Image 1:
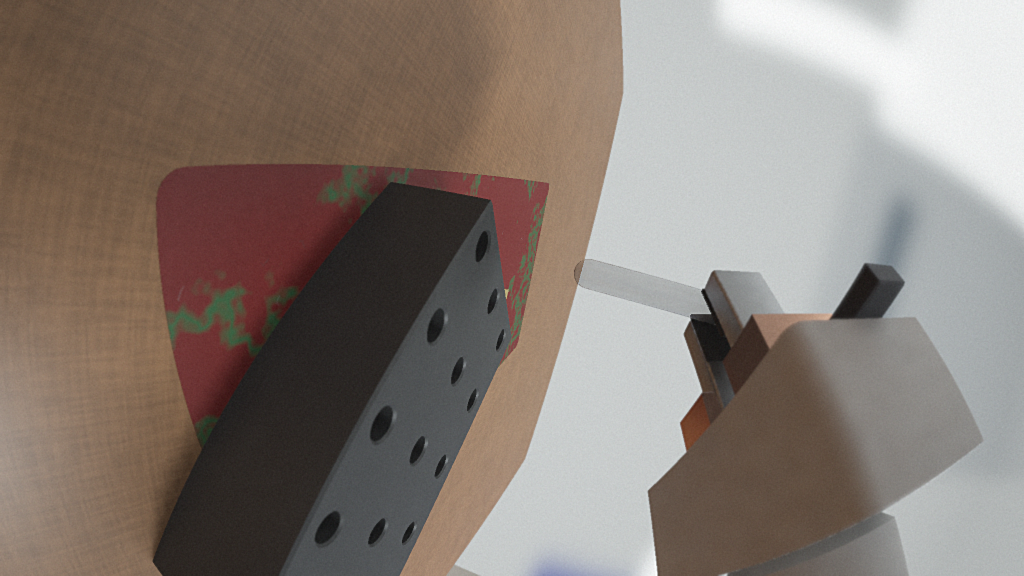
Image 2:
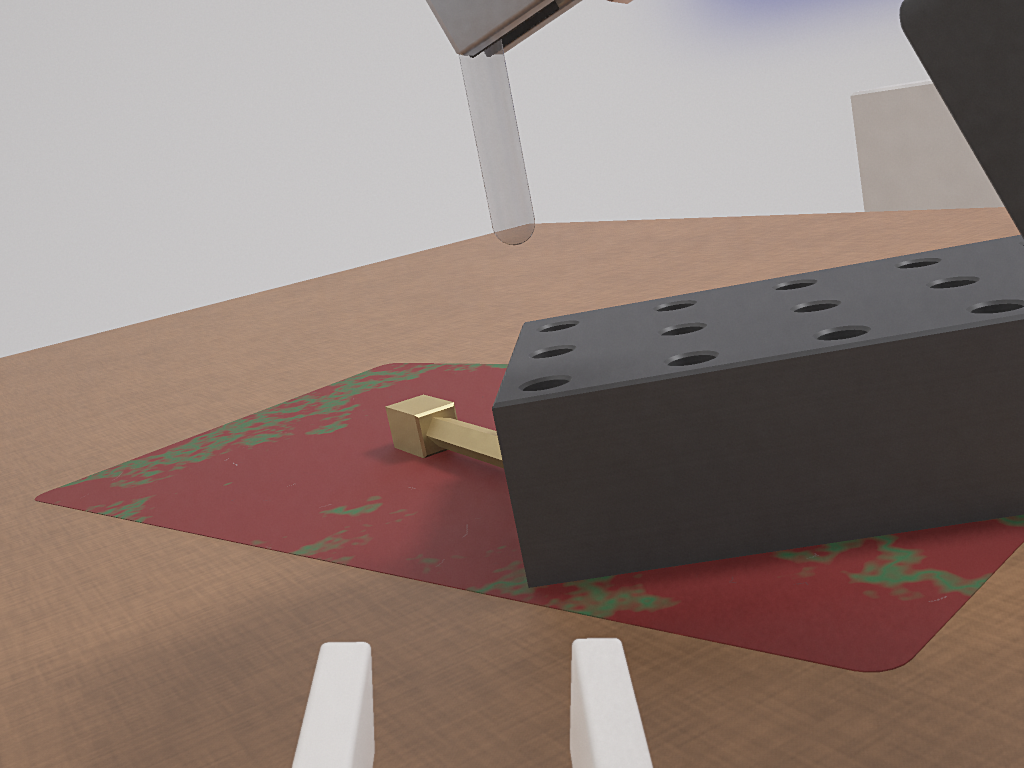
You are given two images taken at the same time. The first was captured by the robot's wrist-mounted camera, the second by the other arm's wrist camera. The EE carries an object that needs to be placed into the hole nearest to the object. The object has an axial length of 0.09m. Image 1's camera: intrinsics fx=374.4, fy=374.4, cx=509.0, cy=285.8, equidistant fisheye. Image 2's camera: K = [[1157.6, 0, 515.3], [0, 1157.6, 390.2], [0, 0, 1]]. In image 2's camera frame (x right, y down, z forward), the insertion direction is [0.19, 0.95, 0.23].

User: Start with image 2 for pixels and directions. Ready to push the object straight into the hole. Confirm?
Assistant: Yes. It's lined up and straight, so guide it straight in.
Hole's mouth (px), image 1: [483, 247]
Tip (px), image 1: [574, 270]
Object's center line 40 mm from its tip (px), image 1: [683, 299]
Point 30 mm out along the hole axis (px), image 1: [559, 266]
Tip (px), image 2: [517, 244]
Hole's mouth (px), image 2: [545, 383]
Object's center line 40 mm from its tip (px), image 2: [485, 77]
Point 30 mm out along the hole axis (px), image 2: [522, 265]
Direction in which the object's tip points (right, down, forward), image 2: [0.19, 0.95, 0.23]
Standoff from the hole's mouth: 35 mm
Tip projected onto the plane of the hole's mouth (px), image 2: [544, 383]
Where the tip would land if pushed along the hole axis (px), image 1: [483, 246]
